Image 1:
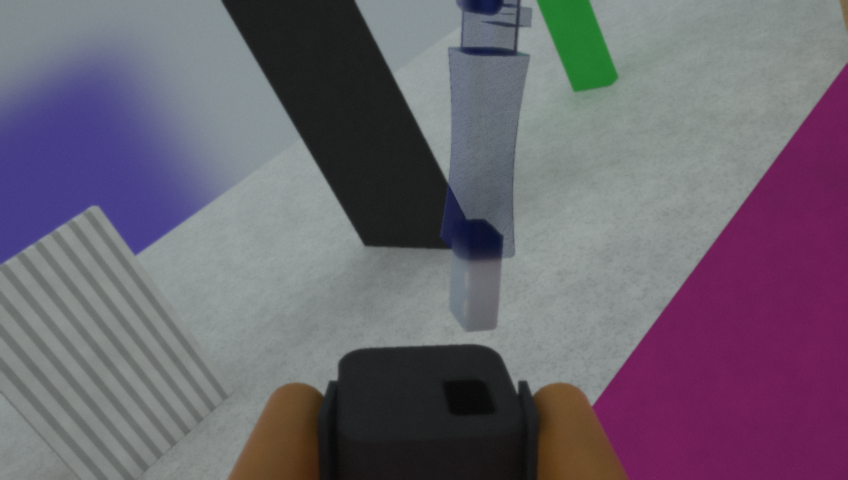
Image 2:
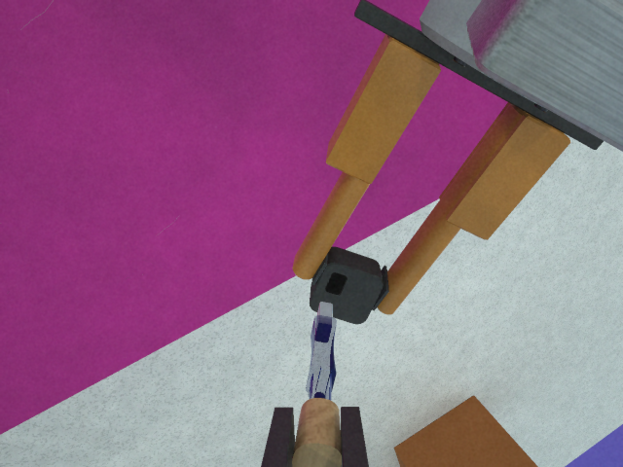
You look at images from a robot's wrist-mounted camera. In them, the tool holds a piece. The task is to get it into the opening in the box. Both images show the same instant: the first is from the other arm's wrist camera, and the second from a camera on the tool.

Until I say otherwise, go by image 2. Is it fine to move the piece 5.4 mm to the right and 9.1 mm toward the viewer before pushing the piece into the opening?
No. Twist the piece 9.4 degrees clockwise, as seen from its tail end. Then make that move, and guide it straight in.
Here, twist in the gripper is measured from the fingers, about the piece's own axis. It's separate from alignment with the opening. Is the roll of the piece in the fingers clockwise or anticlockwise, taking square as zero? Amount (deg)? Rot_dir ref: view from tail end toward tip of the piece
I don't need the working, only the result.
11.8 degrees clockwise
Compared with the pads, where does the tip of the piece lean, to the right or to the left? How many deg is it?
1.3 degrees right
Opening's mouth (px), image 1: x=468, y=395
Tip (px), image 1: x=472, y=318
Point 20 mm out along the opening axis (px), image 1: x=472, y=287
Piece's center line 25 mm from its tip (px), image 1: x=480, y=186
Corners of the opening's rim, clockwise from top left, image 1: x=442, y=378, x=484, y=376, x=497, y=412, x=451, y=414
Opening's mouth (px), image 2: x=335, y=284
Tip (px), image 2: x=324, y=310
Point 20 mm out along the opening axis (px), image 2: x=336, y=308
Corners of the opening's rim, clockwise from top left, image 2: x=332, y=272, x=347, y=277, x=338, y=296, x=324, y=291
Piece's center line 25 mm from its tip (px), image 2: x=322, y=344
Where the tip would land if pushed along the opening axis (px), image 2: x=324, y=299
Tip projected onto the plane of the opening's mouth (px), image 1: x=470, y=365
